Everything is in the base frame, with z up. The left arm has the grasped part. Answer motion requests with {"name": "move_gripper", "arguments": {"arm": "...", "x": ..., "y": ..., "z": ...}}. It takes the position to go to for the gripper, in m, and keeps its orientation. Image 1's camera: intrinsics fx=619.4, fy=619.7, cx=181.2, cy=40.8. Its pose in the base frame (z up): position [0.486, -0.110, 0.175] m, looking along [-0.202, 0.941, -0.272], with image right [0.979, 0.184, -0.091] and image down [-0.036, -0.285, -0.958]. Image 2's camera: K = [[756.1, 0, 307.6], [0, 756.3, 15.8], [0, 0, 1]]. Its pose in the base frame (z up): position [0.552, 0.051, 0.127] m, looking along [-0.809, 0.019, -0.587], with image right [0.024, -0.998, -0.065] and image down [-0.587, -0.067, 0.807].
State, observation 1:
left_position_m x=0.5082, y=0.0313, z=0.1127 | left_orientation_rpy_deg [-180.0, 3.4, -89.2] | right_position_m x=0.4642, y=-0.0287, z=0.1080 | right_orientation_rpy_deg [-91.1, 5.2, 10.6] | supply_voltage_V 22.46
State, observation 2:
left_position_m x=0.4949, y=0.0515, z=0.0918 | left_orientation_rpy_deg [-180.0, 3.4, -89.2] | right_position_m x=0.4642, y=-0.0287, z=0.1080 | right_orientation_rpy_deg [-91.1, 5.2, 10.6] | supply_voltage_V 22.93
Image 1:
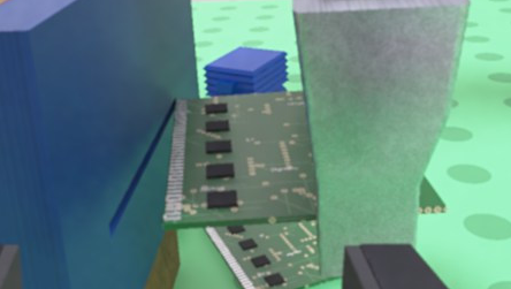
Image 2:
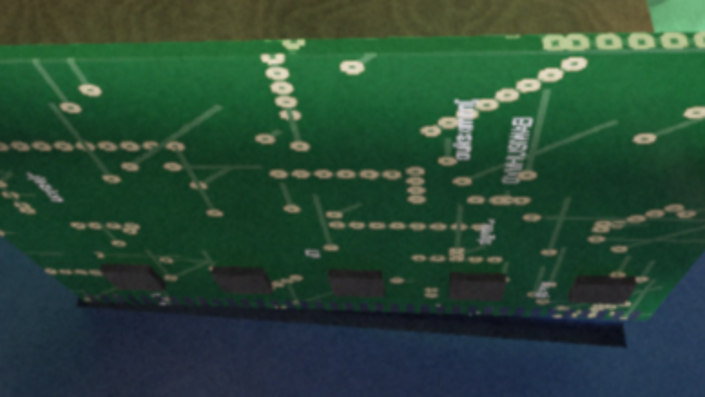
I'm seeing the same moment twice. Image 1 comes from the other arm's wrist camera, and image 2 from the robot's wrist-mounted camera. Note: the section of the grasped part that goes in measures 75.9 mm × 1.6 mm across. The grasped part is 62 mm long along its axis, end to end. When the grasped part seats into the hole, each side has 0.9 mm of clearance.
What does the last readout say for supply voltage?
22.93 V
